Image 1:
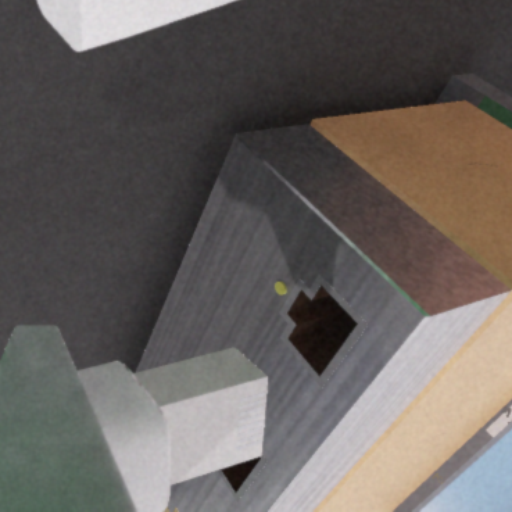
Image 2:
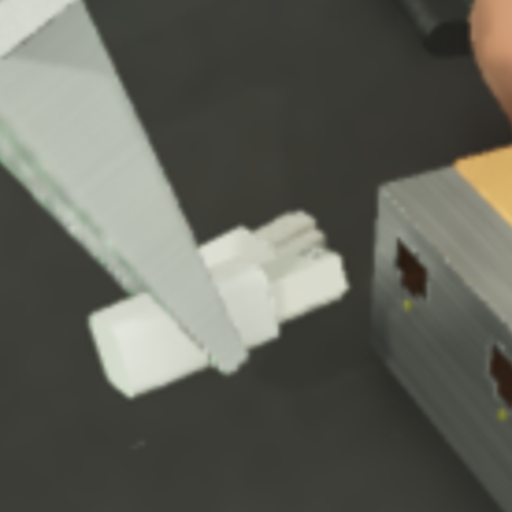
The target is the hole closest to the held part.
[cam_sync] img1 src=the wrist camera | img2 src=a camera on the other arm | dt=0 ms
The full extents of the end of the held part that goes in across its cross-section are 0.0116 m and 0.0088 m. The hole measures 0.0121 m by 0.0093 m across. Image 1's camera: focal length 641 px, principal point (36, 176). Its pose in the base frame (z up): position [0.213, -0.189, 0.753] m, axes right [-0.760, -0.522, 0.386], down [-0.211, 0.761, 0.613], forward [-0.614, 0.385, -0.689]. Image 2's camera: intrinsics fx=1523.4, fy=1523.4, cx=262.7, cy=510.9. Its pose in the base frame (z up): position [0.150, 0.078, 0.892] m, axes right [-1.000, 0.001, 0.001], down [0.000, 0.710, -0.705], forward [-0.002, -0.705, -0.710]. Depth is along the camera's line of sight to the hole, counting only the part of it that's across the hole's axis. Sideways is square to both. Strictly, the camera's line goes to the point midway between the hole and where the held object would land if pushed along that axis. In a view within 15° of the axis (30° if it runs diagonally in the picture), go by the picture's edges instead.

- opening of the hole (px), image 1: (320, 331)
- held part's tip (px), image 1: (249, 400)
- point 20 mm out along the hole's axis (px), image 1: (208, 365)
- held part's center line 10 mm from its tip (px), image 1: (179, 420)
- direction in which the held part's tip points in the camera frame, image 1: [0.95, -0.14, 0.29]
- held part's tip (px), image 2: (328, 266)
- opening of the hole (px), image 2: (411, 268)
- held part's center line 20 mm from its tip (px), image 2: (233, 305)
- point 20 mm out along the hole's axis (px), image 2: (317, 295)
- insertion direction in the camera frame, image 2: [0.91, -0.30, 0.30]
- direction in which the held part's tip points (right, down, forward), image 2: [0.87, -0.40, 0.29]
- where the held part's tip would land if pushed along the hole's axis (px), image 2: (414, 242)
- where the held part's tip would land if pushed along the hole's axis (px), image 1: (350, 365)
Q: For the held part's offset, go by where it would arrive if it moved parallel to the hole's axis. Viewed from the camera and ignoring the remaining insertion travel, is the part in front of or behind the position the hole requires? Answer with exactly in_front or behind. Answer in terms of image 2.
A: in_front
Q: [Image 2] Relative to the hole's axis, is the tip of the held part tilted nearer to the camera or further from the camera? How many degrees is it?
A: further, 1 deg
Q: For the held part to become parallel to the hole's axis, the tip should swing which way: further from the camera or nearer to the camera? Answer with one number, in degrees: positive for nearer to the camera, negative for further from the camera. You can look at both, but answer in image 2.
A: 1
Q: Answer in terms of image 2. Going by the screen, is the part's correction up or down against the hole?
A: The correction is down on the screen.
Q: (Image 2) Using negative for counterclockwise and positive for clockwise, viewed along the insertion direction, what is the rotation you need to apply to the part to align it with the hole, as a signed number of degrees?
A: +22°
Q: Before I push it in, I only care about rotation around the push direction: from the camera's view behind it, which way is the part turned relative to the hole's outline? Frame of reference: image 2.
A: Counterclockwise
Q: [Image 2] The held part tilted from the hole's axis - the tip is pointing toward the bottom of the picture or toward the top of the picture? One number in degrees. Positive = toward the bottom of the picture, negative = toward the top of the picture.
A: -6
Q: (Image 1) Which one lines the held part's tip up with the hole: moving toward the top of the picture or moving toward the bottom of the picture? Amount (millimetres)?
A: up, 5.4 mm
